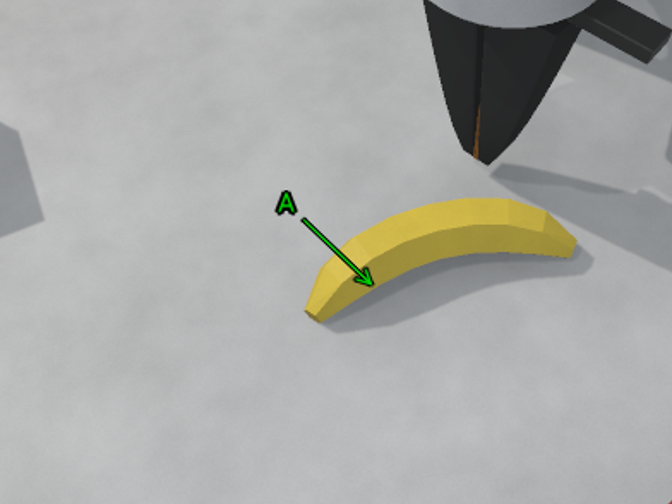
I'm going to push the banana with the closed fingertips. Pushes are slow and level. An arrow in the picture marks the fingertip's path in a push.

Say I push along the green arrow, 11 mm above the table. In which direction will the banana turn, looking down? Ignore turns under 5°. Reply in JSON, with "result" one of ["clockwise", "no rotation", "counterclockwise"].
{"result": "counterclockwise"}
